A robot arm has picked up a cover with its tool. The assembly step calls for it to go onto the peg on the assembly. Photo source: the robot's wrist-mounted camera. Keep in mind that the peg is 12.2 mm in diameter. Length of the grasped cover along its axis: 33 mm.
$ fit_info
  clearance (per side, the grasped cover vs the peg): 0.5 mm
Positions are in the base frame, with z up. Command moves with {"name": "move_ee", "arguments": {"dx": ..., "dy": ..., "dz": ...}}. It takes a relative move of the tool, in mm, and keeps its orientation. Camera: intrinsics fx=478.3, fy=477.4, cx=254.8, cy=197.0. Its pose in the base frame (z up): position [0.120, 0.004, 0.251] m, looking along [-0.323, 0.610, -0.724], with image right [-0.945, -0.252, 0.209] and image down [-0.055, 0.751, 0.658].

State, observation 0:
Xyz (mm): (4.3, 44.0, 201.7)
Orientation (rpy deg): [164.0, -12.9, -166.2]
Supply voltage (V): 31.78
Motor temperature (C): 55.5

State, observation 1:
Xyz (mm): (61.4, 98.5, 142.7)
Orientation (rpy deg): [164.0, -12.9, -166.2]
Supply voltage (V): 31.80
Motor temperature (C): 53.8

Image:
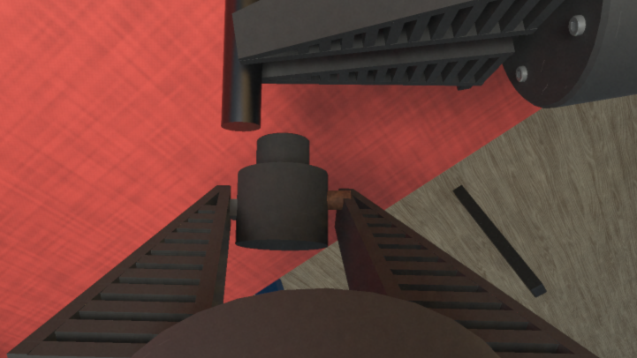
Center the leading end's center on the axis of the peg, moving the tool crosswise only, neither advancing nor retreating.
{"name": "move_ee", "arguments": {"dx": 14.8, "dy": -1.3, "dz": 1.3}}

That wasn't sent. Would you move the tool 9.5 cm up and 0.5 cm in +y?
{"name": "move_ee", "arguments": {"dx": 0.0, "dy": 5.0, "dz": 95.0}}
